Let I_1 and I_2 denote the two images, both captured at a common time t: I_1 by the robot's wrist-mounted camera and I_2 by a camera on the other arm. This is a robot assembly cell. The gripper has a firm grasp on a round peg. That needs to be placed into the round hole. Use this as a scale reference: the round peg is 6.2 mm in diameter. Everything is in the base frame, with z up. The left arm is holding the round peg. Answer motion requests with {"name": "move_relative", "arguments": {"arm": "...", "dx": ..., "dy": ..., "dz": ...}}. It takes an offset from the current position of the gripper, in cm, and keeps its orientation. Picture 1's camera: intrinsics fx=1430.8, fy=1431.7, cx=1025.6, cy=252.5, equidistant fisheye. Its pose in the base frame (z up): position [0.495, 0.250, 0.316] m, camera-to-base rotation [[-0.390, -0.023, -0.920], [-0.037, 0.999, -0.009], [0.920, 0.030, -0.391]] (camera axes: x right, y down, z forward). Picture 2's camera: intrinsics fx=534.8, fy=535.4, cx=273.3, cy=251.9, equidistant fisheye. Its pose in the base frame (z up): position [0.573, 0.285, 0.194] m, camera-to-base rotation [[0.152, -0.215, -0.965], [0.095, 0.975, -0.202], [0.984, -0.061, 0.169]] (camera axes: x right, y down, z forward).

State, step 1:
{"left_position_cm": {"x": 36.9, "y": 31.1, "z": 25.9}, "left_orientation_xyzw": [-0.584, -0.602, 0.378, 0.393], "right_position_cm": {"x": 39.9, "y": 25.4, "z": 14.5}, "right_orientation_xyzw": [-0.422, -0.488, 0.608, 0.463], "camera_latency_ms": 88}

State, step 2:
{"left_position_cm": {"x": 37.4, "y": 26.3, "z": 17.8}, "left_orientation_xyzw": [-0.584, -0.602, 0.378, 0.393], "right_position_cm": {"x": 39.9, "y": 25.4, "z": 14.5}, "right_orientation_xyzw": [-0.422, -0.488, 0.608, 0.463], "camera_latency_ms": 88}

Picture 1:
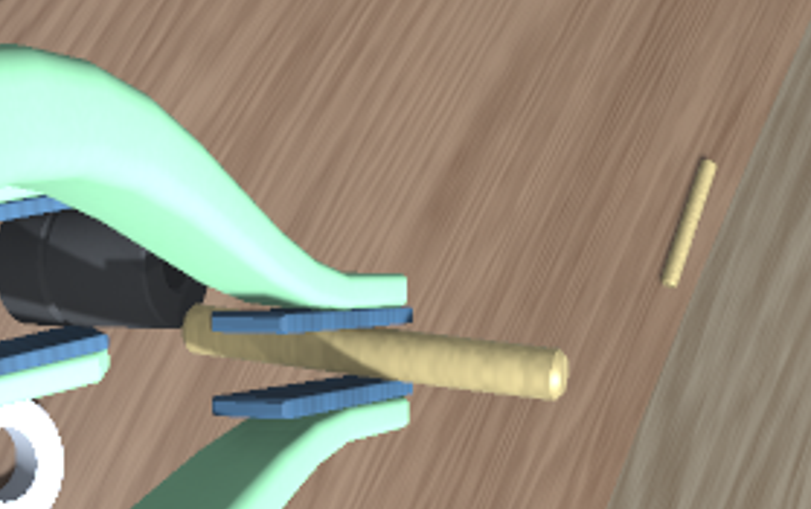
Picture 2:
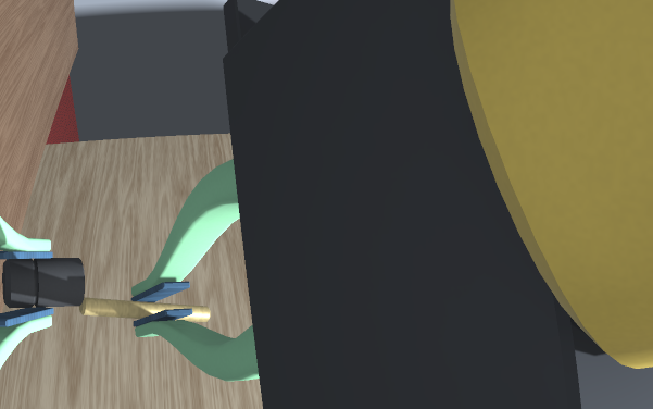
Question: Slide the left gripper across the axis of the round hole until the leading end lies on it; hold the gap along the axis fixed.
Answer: {"name": "move_relative", "arguments": {"arm": "left", "dx": 0.2, "dy": -0.8, "dz": 0.1}}

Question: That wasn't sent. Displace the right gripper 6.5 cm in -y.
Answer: {"name": "move_relative", "arguments": {"arm": "right", "dx": 0.0, "dy": -6.5, "dz": 0.0}}

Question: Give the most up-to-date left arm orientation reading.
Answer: [-0.584, -0.602, 0.378, 0.393]
